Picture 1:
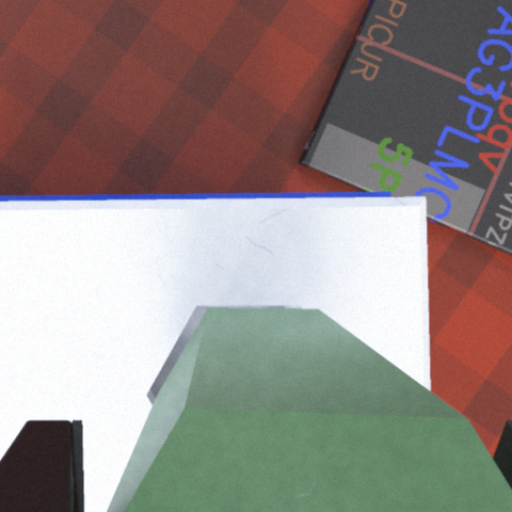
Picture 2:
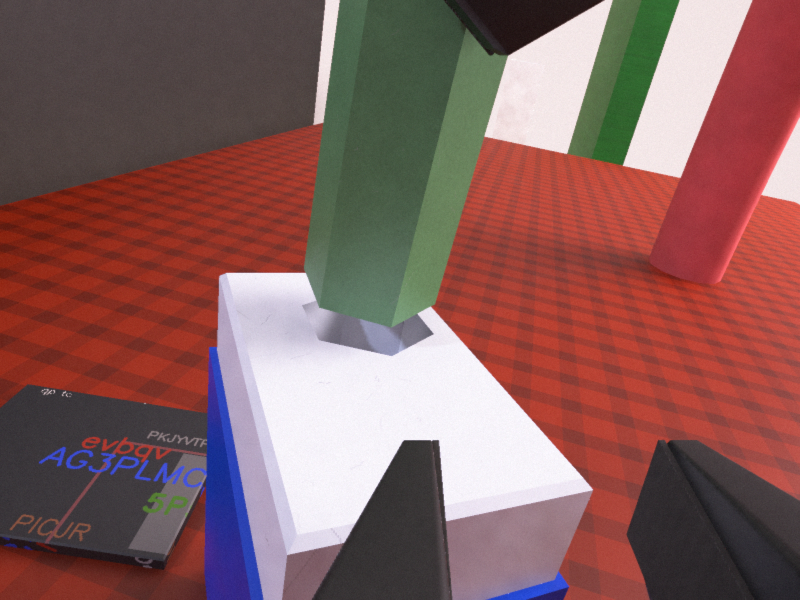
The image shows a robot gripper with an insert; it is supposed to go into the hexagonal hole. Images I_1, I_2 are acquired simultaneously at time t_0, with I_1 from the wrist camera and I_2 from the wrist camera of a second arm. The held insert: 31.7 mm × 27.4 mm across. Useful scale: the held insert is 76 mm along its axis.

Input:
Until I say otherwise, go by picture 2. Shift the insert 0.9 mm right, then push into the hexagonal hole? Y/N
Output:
No. Swing the insert's back end 2.5° left and 7.0° away from the camera, pivoting on its leading end. Then make that move, and guide it straight in.
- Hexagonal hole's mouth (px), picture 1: [249, 395]
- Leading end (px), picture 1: [263, 401]
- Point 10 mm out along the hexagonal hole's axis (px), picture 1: [260, 408]
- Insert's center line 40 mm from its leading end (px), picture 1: [282, 477]
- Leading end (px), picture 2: [369, 286]
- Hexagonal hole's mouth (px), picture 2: [367, 319]
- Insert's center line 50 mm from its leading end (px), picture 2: [417, 59]
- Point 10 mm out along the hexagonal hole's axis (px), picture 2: [373, 281]
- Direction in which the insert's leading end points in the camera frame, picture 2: [-0.21, 0.82, 0.53]
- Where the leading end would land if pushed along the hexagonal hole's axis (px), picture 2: [364, 318]
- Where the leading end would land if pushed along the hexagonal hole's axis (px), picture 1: [254, 391]
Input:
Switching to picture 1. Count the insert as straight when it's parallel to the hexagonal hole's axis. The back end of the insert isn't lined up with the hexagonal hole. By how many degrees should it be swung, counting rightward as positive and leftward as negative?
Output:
+7.4°
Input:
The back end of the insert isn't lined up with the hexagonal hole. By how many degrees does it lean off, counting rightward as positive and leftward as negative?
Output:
-7.4°
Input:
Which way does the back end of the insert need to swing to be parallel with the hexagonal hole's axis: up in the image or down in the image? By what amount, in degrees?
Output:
Down, 0.4°
